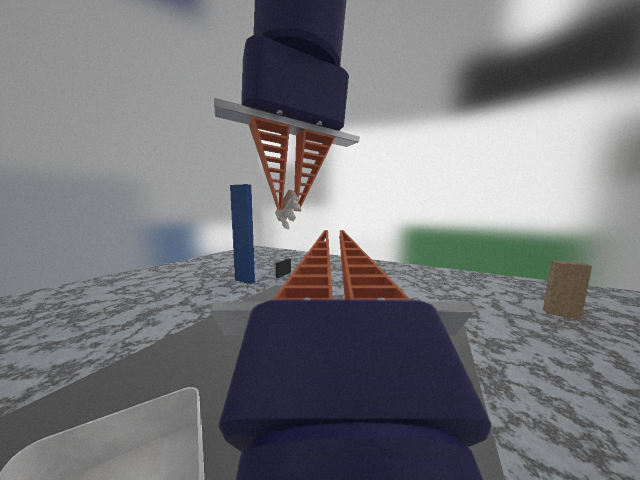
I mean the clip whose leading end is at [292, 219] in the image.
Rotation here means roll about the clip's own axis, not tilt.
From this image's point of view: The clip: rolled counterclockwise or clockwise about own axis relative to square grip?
Clockwise

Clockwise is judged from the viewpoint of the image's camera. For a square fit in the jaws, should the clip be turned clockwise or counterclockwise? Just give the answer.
Counterclockwise

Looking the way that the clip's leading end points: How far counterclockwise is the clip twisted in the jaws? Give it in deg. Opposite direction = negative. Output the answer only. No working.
+20
